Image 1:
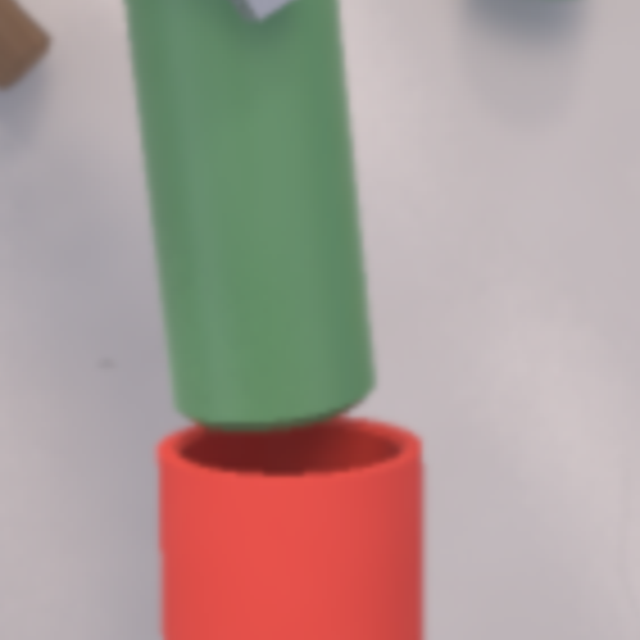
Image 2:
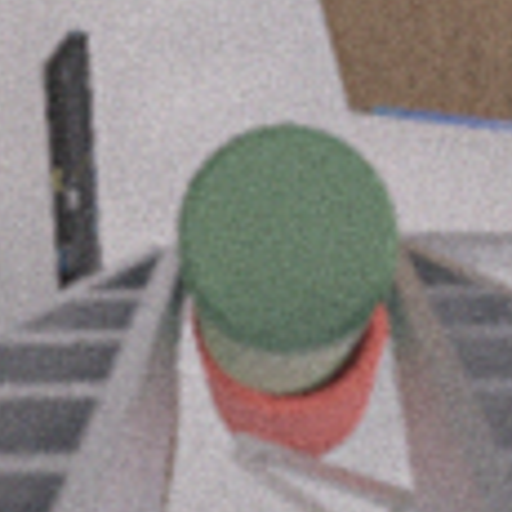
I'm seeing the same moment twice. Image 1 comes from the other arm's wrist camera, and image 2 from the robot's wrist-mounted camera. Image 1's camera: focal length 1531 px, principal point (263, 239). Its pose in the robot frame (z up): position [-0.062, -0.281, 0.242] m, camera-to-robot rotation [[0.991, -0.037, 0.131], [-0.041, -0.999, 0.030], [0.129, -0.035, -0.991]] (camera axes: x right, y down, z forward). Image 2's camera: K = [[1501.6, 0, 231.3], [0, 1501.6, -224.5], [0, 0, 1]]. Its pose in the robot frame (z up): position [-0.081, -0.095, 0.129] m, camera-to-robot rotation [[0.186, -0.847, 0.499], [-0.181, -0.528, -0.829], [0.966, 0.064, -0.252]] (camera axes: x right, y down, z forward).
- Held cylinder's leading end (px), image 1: (275, 402)
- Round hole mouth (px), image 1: (290, 444)
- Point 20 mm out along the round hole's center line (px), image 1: (286, 243)
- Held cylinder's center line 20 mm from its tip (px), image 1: (254, 205)
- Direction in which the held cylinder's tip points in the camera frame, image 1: [0.11, 0.98, 0.17]
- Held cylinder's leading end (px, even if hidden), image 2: (276, 308)
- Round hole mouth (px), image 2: (289, 307)
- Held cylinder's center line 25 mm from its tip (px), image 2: (280, 284)
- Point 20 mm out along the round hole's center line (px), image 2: (288, 272)
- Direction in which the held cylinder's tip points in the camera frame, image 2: [0.01, 0.43, 0.90]
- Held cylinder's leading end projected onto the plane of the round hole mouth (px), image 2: (276, 314)
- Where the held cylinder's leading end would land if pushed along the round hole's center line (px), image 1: (276, 441)

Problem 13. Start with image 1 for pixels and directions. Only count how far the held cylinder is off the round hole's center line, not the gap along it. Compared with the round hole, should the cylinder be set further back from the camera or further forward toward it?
Further forward

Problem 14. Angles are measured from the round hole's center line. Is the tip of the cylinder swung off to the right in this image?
Yes.

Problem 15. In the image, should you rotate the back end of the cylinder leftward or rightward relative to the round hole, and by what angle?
Rightward, 5°

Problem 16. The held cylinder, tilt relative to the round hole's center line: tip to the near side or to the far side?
Far side

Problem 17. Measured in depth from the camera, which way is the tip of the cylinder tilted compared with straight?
Away from the camera

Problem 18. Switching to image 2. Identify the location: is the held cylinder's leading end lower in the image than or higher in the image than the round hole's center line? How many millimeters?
1 mm lower
